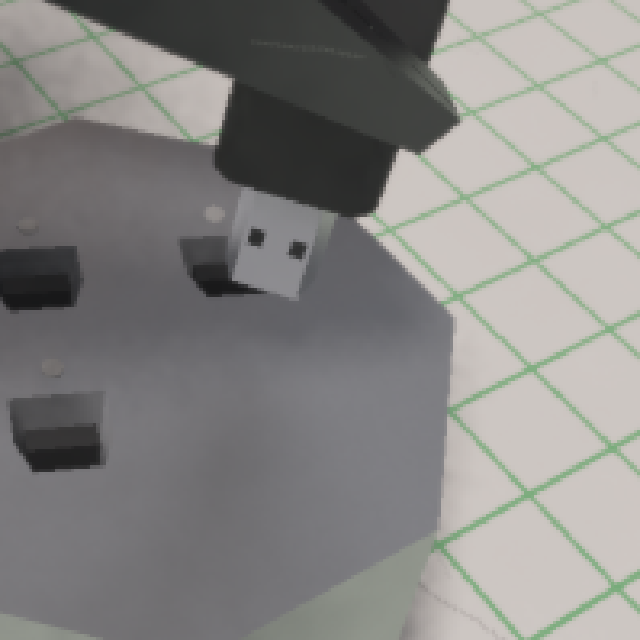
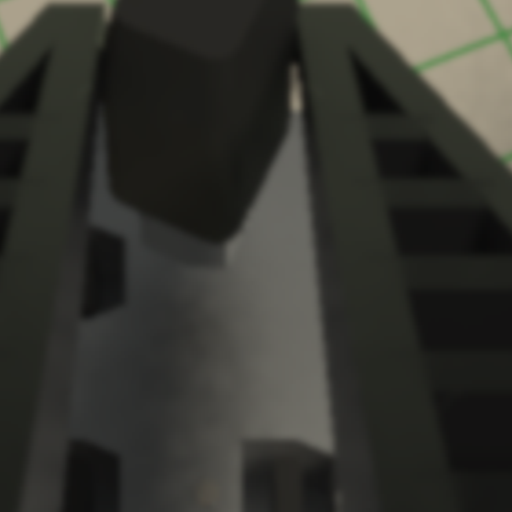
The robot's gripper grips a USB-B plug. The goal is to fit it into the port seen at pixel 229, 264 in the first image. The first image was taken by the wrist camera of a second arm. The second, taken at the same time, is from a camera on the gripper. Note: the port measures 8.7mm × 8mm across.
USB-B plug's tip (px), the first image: (270, 263)
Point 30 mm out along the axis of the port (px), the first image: (273, 12)
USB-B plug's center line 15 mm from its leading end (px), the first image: (310, 131)
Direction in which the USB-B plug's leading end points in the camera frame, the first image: [-0.14, 0.76, 0.64]
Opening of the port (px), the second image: (81, 271)
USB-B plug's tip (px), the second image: (200, 224)
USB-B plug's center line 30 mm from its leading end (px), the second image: (200, 35)
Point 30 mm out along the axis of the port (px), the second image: (63, 126)
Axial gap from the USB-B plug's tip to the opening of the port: 11.1 mm
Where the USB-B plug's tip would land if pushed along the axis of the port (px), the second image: (200, 272)
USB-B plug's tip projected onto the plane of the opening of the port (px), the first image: (253, 349)
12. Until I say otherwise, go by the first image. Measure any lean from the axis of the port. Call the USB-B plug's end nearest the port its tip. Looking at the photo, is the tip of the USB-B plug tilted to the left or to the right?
To the left.
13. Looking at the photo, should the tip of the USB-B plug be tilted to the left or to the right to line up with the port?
To the right.
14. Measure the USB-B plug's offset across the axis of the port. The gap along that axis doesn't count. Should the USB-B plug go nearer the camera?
No
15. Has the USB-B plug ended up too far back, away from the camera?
No
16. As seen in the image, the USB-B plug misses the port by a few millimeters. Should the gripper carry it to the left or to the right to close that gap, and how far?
To the left, 3.7 mm
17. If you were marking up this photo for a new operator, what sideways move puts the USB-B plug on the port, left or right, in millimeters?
Left, 3.7 mm
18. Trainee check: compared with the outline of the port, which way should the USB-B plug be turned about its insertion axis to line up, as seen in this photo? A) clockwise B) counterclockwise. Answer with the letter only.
B
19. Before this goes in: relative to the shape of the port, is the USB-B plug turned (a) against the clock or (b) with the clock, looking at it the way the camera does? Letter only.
b
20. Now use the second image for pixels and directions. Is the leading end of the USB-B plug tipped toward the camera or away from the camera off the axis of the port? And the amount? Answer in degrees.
Toward, 4°
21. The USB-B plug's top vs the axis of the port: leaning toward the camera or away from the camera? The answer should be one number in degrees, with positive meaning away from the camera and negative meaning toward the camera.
+4
